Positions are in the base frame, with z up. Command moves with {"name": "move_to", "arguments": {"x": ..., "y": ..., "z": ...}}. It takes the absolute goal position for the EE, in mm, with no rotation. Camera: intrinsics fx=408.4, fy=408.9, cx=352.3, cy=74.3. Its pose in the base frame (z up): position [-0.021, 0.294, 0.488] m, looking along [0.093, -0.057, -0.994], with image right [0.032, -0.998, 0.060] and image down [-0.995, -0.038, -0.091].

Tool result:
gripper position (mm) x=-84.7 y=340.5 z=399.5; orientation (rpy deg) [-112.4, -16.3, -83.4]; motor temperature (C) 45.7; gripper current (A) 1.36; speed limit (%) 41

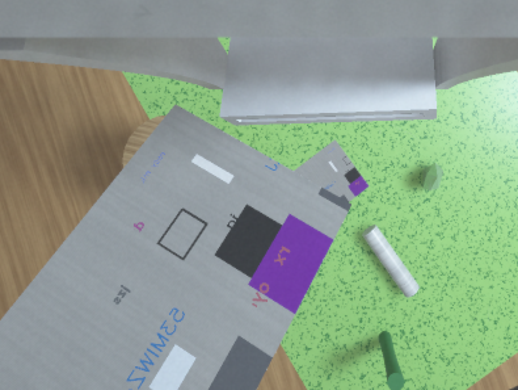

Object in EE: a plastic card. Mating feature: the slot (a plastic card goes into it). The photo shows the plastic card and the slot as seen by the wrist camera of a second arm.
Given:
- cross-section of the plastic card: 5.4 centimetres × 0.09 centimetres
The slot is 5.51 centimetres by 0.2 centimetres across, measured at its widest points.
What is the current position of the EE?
x=-84.7 y=340.5 z=399.5
